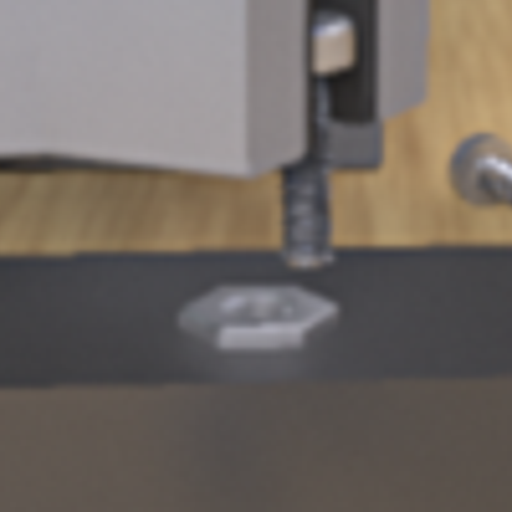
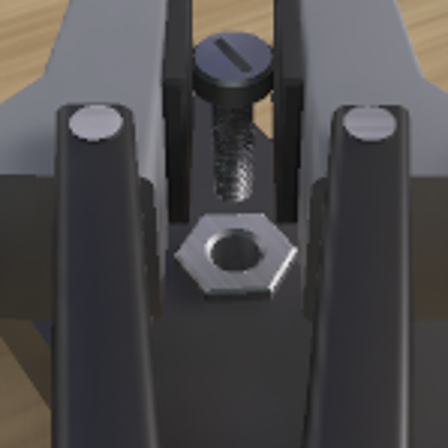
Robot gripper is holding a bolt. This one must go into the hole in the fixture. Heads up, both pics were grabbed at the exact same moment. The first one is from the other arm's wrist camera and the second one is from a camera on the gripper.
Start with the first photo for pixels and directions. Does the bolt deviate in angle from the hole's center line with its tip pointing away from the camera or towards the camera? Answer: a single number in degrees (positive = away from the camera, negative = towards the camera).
-1

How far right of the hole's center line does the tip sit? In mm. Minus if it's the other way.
4.7

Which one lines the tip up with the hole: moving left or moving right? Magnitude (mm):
4.7 mm left

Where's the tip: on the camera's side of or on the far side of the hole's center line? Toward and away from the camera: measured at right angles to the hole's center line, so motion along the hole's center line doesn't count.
Camera's side

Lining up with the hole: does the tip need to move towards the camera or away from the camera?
Away
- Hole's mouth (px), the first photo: [258, 306]
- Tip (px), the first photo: [307, 258]
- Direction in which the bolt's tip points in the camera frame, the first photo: [0.05, 0.87, 0.48]
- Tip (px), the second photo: [233, 189]
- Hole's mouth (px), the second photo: [235, 250]
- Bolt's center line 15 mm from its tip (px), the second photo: [233, 98]
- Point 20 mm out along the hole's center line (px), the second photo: [236, 127]
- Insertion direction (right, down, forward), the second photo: [-0.01, 0.79, 0.62]
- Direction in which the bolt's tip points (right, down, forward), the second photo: [0.00, 0.76, 0.65]
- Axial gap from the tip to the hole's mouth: 5.3 mm
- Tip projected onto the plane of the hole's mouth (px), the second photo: [233, 219]
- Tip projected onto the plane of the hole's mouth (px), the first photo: [308, 313]
